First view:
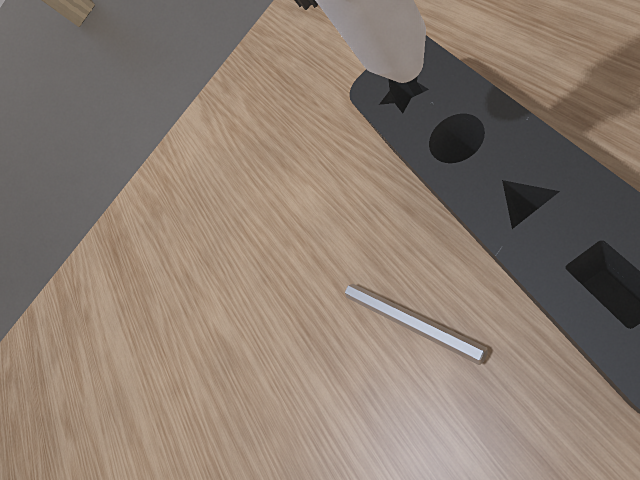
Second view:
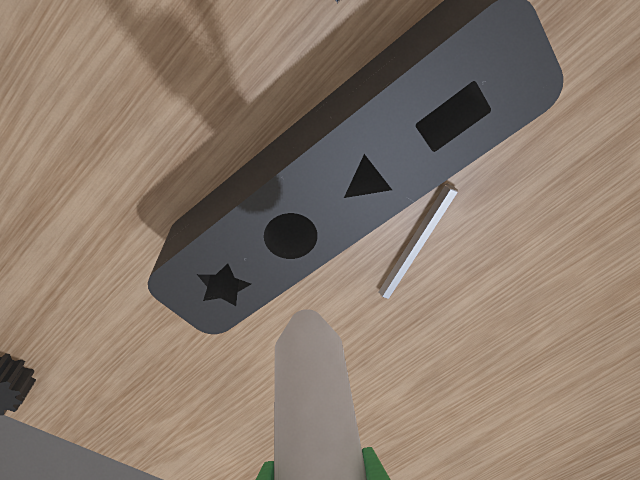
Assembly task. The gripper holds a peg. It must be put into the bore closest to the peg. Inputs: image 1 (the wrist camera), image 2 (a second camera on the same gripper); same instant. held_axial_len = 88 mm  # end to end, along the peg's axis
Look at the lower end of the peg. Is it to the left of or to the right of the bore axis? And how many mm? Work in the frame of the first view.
left, 2.2 mm
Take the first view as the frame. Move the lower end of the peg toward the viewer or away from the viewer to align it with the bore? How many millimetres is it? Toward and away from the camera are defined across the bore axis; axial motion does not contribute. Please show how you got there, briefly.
The first view: tip at [407, 68], bore at [455, 138]
The second view: tip at [306, 321], bore at [290, 236]
Let g be the gap along the axis, d the offset away from the first view's camera, and s the offset to the right in the first view
s ≈ -2.2 mm
In the first view it looks 26.1 mm out along the axis: 0.57 g + 0.82 d + 0.01 s = 26.1
In the second view it looks 4.0 mm across the axis (right is positive): -0.9 d - 0.43 s = 4.0
Solving: g = 50.7 mm, d = -3.4 mm
Final answer: away, 3.4 mm
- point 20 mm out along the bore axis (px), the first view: [440, 111]
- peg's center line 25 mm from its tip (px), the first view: [372, 10]
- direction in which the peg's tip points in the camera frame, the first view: [0.53, 0.29, 0.80]
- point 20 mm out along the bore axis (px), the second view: [291, 264]
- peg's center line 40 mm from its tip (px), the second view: [316, 436]
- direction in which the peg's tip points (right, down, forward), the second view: [-0.09, -0.52, 0.85]
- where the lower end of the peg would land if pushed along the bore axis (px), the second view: [300, 237]
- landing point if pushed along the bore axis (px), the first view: [454, 147]
